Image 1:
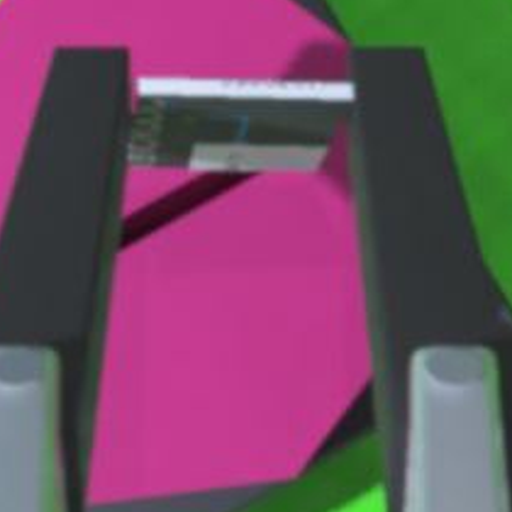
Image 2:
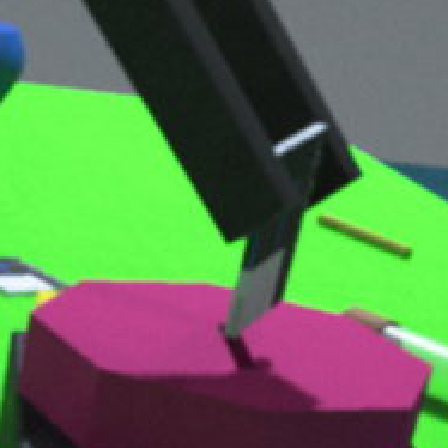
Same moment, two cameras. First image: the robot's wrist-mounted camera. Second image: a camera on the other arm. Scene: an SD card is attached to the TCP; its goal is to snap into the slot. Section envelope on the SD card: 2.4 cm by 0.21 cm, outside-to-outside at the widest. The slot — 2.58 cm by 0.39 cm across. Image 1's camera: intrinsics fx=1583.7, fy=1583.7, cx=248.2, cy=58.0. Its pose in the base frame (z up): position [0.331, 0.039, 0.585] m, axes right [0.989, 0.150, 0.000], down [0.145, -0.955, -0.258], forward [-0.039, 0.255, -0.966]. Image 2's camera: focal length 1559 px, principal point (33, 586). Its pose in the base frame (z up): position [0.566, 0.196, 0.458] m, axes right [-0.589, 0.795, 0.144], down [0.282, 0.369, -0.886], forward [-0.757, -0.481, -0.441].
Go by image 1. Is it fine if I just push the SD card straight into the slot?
No. Tilt the SD card's tail end 6° left and 3° toward the bottom of the picture, pivoting on its lower end. Roll it 30° counterclockwise, as seen from its tail end. Shift the SD card 5.4 mm left and 3.7 mm toward the bottom of the picture. Then push it straight in.
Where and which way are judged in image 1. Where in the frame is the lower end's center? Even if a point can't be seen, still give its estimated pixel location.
(222, 162)
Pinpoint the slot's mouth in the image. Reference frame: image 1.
(182, 200)
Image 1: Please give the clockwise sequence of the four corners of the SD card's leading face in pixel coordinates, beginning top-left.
(129, 152), (314, 156), (314, 172), (128, 168)
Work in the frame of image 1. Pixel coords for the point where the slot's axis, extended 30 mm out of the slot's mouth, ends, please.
(171, 156)
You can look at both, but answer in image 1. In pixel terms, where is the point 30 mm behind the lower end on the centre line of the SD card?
(244, 94)
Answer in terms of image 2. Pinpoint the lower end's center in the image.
(254, 317)
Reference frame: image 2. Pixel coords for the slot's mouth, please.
(237, 346)
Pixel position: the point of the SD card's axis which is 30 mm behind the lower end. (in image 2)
(295, 150)
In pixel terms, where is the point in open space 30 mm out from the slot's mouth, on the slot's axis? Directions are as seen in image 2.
(272, 181)
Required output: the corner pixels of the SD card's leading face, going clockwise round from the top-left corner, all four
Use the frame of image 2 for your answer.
(222, 335), (273, 296), (284, 300), (234, 339)
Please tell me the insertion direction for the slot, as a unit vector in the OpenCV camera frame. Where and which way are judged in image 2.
[-0.14, 0.89, 0.44]
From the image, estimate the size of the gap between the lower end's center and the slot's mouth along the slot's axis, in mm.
7.7 mm
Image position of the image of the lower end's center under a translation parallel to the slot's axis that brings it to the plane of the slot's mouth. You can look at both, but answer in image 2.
(245, 358)
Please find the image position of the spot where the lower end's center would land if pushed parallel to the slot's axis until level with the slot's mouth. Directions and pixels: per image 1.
(223, 173)
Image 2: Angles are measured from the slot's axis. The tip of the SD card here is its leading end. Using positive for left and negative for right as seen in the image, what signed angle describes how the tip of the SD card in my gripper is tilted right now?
2°
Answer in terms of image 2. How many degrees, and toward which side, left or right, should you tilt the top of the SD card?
2 degrees, left
